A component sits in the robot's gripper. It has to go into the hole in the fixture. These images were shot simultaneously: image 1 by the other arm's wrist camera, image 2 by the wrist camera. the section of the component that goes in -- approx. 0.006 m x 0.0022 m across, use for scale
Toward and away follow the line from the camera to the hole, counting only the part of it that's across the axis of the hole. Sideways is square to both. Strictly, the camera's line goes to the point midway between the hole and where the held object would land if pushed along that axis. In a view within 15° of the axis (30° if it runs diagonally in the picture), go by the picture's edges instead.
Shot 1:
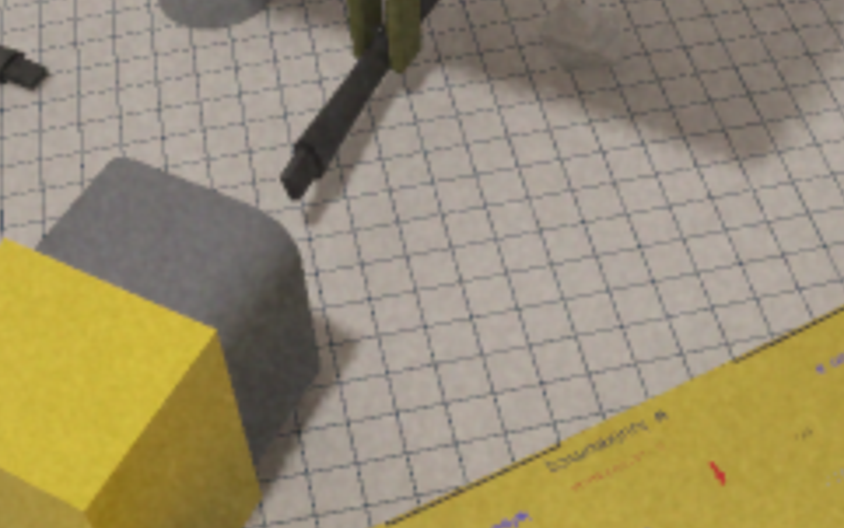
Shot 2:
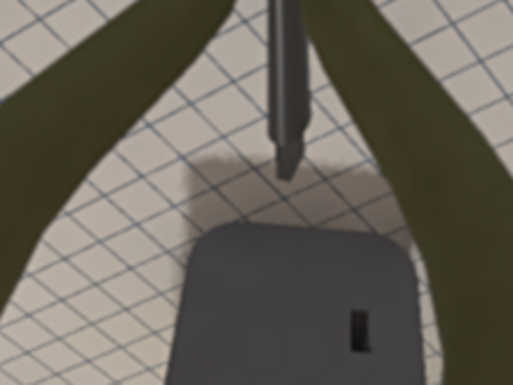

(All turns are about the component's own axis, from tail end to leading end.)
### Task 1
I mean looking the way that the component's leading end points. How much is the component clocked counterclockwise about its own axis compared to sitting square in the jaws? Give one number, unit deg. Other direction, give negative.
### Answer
-18
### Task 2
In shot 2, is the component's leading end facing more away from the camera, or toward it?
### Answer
away
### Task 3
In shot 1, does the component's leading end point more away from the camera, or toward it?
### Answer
toward
